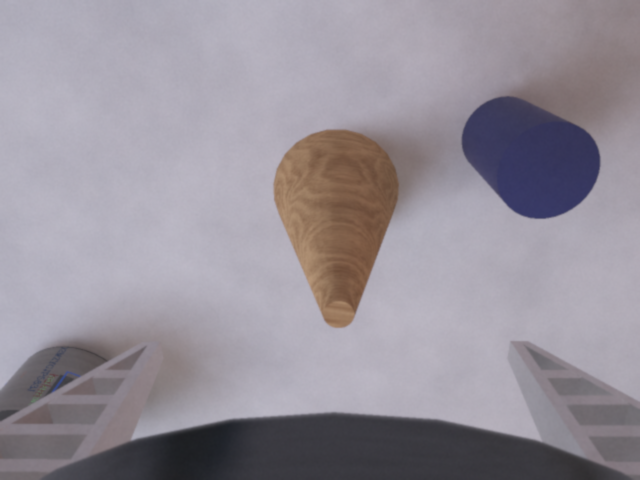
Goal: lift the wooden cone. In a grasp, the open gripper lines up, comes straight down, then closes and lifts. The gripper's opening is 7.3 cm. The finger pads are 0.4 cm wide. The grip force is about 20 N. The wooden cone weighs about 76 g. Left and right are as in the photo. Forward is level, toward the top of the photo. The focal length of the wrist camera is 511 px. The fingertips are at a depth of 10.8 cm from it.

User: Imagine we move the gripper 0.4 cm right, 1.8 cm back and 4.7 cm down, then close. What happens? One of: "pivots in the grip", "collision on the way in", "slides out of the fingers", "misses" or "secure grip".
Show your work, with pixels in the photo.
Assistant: Open fingertips: (226, 304) and (462, 303)
Their height above the table: 10.2 cm
Way in: clear.
The fingers overlap it by 0.9 cm from their tips.
Width at the pads: 1.2 cm
Once gripped, the pads press on it about 15° from head-on.
Weight: about 76 g
Center of mass: (336, 216), 0.2 cm horizontally from the middle of where it's gripped
The pads can hold that.
Answer: secure grip
